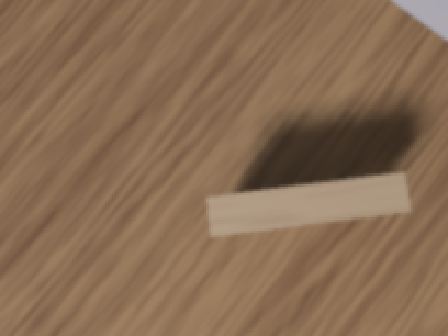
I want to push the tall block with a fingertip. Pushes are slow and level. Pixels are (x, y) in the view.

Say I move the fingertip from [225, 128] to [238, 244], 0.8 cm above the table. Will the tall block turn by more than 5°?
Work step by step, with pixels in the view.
In the view, it goes mostly down.
The center of mass is at [300, 208]. Projected to the push's height, it's at [296, 211].
The push's line passes left of the center of mass.
Pushing down, left of the center of mass, turns it counterclockwise.
Answer: Yes
